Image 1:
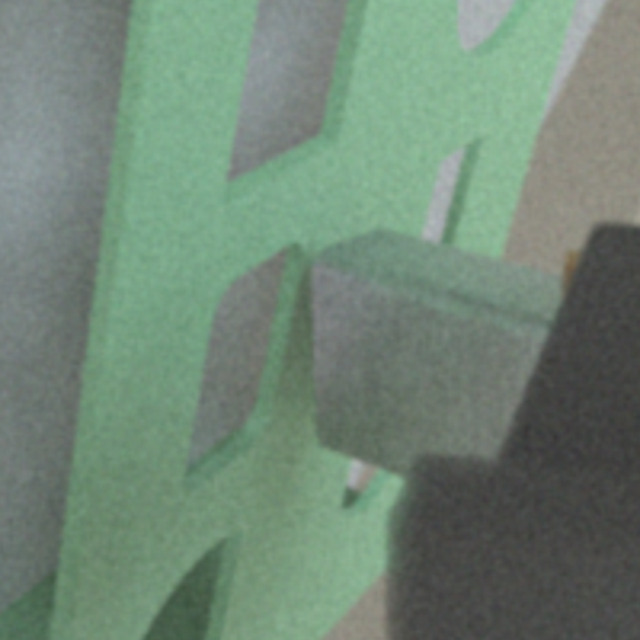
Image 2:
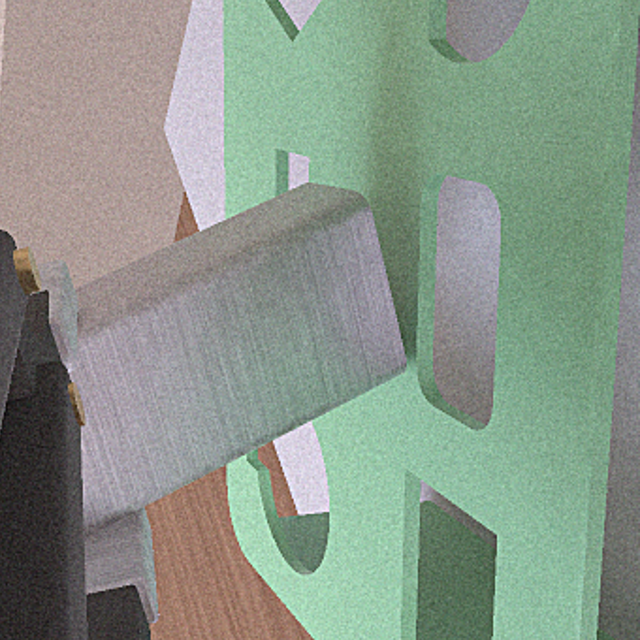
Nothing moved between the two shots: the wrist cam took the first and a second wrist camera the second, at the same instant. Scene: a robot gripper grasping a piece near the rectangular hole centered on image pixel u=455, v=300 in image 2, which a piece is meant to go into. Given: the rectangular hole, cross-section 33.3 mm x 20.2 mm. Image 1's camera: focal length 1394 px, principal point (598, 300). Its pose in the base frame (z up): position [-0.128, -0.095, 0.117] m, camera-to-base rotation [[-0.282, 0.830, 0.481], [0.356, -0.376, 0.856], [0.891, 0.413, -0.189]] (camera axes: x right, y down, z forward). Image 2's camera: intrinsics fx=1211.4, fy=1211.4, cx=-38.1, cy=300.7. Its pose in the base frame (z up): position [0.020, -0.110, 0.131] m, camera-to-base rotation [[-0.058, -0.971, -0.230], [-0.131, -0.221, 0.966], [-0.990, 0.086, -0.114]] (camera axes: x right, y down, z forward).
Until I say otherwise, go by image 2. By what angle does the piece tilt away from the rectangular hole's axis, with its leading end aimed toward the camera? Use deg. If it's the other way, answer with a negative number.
-8

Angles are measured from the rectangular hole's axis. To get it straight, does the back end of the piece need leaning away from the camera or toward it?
Away from the camera

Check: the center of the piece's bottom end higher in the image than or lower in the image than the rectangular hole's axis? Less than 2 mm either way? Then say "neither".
Higher

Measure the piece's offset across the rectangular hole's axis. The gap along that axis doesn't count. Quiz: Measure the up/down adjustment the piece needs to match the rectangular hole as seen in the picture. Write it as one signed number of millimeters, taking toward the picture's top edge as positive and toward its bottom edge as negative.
-4.5 mm

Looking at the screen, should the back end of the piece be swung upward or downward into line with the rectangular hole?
upward

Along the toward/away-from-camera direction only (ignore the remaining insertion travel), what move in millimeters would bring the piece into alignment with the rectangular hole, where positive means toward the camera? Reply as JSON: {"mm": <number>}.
{"mm": 16.4}

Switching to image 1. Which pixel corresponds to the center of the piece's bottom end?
(355, 338)

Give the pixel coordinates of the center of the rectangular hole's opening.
(244, 368)

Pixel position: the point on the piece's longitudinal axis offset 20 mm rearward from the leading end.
(470, 375)

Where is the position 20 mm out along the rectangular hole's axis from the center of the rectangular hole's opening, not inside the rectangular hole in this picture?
(378, 435)

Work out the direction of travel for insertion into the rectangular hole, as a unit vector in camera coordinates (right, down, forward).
[-0.89, -0.41, 0.19]

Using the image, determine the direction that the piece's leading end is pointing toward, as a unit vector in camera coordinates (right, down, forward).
[-0.84, -0.23, 0.49]

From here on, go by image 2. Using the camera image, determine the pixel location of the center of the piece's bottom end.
(353, 277)

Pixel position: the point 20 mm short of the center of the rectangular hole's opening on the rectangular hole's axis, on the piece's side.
(314, 313)

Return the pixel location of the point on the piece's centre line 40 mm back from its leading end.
(123, 389)

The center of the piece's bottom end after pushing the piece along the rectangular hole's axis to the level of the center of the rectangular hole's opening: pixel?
(395, 274)

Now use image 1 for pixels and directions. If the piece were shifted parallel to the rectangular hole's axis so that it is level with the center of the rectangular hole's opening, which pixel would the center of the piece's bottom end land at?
(314, 318)

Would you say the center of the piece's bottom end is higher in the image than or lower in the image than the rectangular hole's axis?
Higher

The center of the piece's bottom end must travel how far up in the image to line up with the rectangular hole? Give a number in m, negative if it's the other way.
-0.0100

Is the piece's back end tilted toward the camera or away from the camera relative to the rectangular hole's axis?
Toward

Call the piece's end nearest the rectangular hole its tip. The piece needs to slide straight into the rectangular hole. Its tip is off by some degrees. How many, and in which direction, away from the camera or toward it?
19 degrees, away from the camera.
